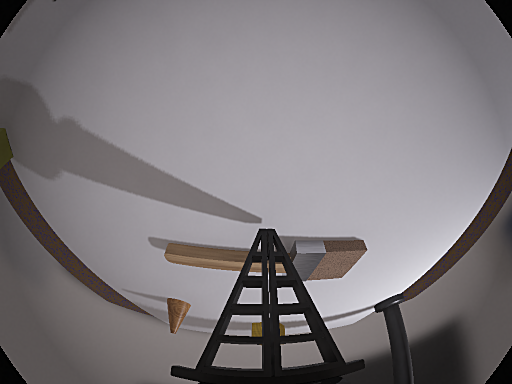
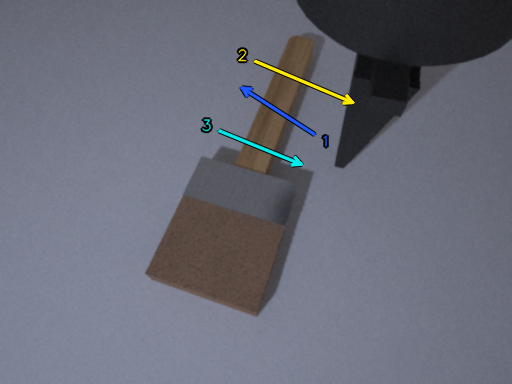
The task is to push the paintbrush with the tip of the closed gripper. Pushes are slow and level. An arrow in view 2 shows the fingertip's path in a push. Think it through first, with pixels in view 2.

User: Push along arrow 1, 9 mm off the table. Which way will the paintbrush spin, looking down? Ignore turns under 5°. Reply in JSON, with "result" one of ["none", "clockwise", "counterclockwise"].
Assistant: Center of mass: (248, 177)
Path: (314, 134) to (242, 88)
Looking along the push, its line passes 47 mm right of the center of mass.
Pushing on the right turns it counterclockwise.
Answer: {"result": "counterclockwise"}
